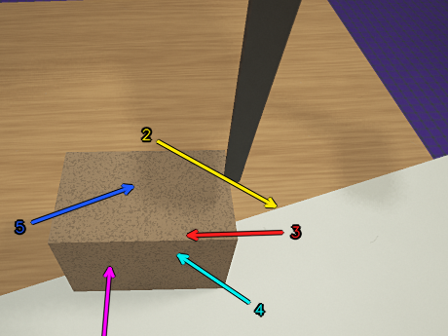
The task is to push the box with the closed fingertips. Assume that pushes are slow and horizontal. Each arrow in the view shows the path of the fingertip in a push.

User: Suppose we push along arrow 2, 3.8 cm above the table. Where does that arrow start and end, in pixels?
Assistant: From [158, 141] to [274, 206]

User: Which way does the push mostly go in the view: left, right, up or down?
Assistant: right

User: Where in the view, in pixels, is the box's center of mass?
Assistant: [147, 222]

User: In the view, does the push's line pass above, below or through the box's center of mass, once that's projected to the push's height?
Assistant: Above it

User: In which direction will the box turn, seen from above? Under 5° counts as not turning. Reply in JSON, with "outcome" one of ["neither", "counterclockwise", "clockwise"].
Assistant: {"outcome": "clockwise"}
